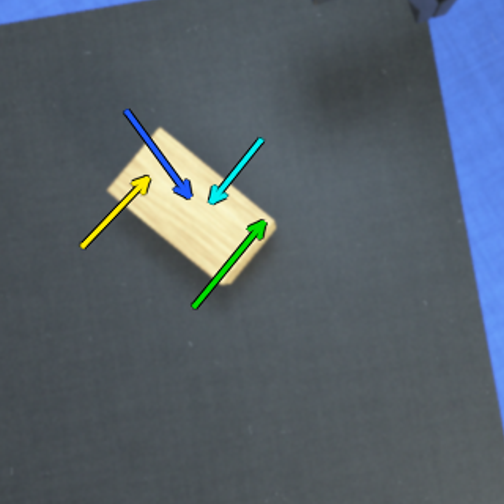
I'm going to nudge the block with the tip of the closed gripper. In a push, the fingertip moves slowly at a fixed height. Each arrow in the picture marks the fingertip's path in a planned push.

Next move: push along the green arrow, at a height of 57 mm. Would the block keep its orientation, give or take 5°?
No.

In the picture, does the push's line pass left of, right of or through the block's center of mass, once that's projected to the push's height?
Right of it

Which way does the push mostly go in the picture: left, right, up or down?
up

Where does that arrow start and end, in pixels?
From [194, 306] to [262, 223]
